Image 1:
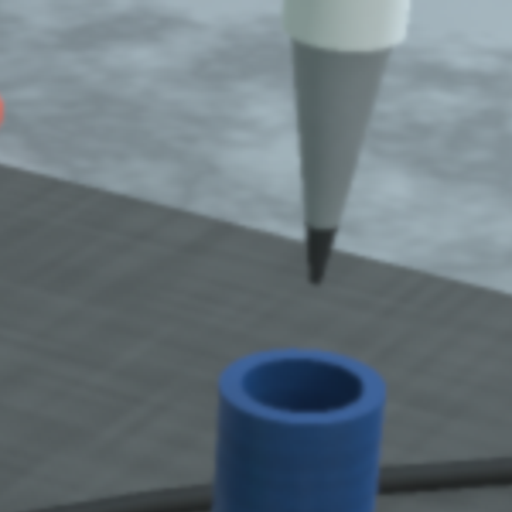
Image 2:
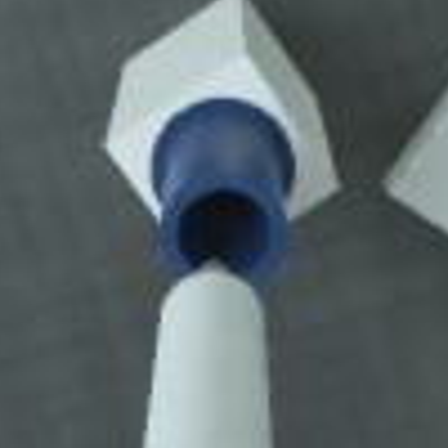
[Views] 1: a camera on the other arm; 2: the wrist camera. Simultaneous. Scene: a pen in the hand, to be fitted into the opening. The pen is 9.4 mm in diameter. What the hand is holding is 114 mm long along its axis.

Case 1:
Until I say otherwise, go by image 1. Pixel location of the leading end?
[315, 282]
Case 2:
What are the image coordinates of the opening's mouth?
[302, 385]
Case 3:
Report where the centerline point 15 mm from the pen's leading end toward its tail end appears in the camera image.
[335, 96]
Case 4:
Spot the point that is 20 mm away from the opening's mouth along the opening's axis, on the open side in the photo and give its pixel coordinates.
[320, 144]
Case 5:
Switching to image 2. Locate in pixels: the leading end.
[214, 262]
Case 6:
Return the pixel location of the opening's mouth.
[224, 234]
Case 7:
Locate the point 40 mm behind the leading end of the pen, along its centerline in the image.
[210, 395]
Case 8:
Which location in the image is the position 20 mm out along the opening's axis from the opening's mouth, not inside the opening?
[225, 294]
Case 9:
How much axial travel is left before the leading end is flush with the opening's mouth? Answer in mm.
8.4 mm
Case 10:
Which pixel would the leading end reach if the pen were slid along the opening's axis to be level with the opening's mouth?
[214, 238]
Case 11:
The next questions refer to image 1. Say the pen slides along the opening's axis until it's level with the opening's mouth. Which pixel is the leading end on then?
[307, 380]
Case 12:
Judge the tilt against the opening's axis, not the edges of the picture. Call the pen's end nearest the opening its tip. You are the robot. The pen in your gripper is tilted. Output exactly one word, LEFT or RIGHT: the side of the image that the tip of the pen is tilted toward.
LEFT
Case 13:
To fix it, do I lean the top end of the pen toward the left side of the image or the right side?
Left side
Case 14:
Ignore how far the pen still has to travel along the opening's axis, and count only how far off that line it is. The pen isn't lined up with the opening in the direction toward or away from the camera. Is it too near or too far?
Too far
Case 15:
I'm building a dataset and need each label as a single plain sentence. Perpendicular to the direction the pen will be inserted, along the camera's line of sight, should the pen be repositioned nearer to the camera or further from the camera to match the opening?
It should be repositioned nearer to the camera.
